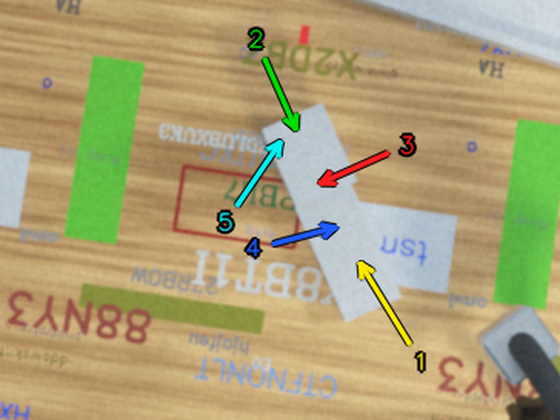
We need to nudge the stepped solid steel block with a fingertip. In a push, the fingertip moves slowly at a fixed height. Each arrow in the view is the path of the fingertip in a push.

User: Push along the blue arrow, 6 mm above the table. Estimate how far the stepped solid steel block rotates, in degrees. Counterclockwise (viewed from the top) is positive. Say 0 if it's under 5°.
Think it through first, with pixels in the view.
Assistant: The push goes from (273, 243) to (335, 227).
In the view, it goes mostly right.
The center of mass is at (318, 183).
The push's line passes below the center of mass.
Pushing right, below the center of mass, turns it counterclockwise.
Answer: 29
